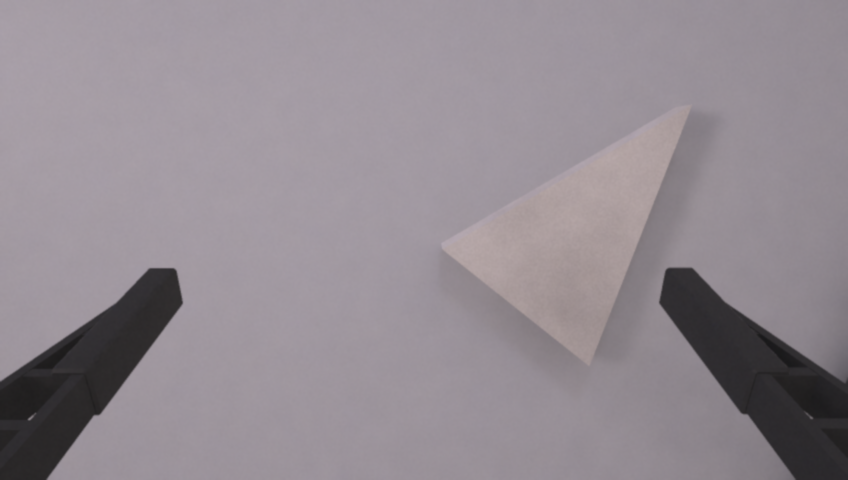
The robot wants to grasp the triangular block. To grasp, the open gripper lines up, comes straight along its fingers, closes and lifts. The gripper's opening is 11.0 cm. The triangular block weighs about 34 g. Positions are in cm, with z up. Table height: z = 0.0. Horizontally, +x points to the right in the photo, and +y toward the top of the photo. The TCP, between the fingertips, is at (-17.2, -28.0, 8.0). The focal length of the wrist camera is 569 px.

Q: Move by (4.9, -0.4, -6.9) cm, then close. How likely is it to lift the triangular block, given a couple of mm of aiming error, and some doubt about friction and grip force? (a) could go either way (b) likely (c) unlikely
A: a
